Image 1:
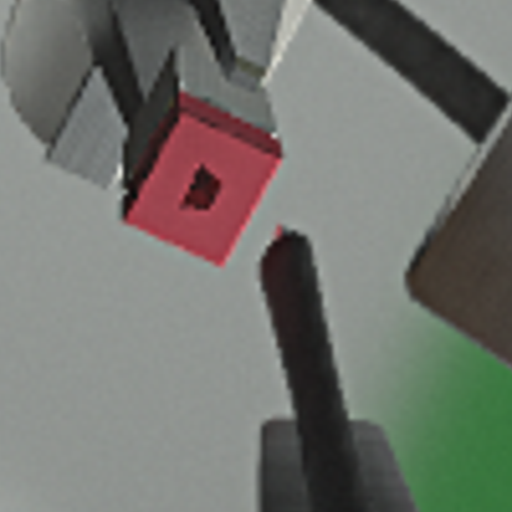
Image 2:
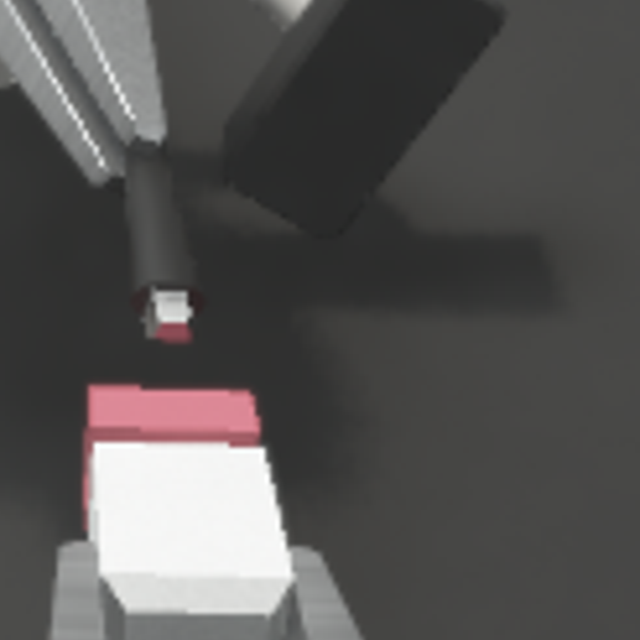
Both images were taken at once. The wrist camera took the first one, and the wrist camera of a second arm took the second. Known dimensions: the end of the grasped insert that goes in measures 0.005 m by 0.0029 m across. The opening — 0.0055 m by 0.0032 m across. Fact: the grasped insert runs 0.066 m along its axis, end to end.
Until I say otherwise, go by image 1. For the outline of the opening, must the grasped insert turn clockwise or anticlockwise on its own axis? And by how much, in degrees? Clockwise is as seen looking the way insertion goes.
Unclear from this view: probably between 11° clockwise and 17° anticlockwise. A closer look or another angle would help.

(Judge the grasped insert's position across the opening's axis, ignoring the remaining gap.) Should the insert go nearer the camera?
Yes

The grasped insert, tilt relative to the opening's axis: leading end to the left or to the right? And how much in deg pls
0°

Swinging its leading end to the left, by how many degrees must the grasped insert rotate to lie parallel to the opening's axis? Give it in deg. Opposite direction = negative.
0

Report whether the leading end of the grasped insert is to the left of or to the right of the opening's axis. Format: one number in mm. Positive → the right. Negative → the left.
7.8

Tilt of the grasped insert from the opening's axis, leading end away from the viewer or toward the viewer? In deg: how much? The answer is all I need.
0°
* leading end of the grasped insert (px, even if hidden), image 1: [280, 241]
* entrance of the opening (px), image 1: [202, 190]
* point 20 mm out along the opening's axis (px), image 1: [212, 283]
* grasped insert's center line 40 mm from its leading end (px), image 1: [338, 492]
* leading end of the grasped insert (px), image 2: [172, 331]
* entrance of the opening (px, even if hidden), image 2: [164, 439]
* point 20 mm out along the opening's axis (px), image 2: [147, 310]
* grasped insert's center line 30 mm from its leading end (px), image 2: [147, 170]
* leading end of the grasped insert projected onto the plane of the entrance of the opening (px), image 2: [178, 367]
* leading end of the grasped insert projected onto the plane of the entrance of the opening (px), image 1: [275, 218]

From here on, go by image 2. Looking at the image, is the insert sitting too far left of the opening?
No
